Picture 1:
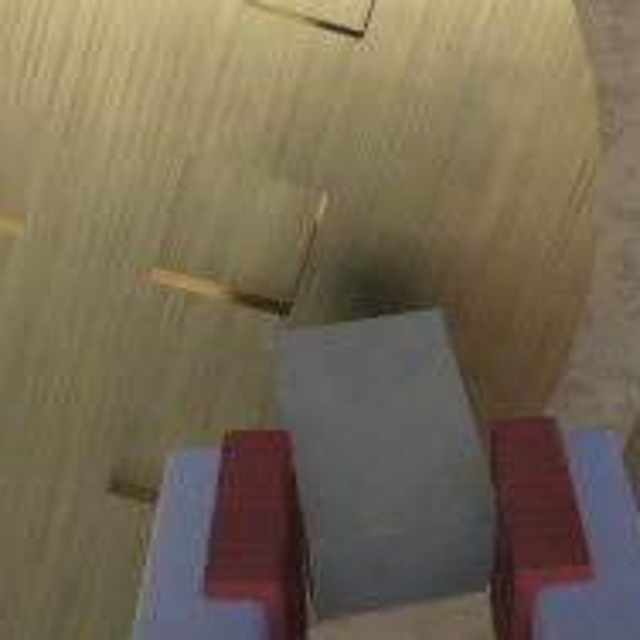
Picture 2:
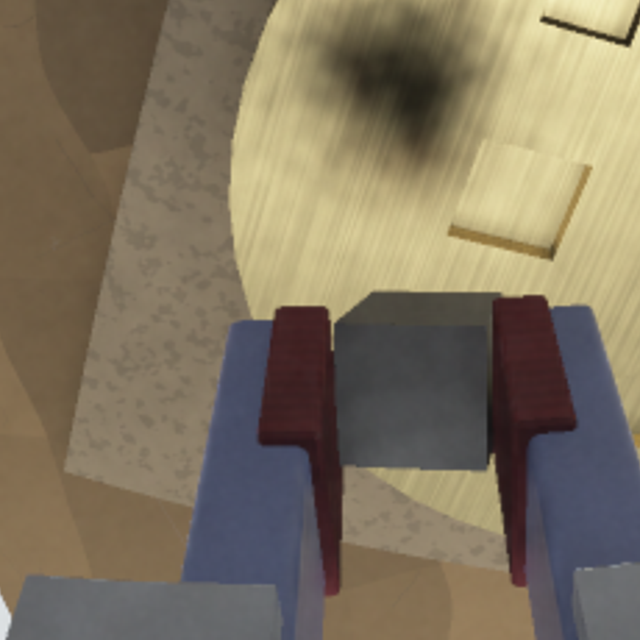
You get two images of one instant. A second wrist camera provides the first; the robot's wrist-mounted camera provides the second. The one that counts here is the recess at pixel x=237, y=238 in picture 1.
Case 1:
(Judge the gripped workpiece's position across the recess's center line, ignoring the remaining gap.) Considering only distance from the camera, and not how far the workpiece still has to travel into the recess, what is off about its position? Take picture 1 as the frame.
It is too close to the camera
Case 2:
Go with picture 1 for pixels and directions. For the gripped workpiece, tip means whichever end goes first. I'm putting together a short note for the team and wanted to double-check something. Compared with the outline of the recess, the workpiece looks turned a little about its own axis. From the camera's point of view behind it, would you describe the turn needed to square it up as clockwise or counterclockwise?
Clockwise
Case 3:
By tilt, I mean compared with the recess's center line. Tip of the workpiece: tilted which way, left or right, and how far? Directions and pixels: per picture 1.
12° to the left
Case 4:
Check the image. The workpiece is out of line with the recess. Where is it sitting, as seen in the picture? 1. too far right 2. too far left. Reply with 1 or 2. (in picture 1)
1
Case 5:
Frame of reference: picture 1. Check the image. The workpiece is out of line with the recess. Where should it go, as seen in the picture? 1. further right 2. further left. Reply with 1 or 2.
2
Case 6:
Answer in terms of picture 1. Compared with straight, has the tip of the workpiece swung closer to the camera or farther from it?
closer
